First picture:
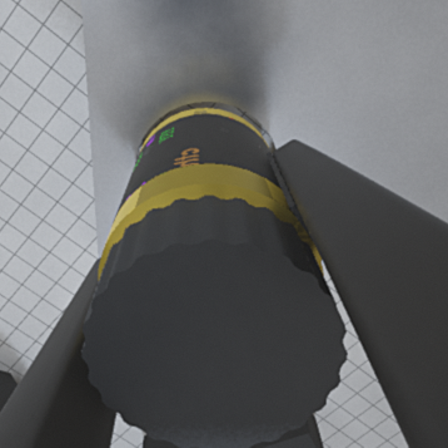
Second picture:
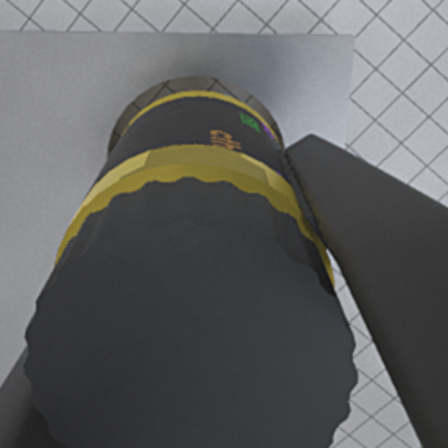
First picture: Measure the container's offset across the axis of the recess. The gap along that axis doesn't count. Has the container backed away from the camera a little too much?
No

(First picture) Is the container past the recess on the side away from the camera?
No
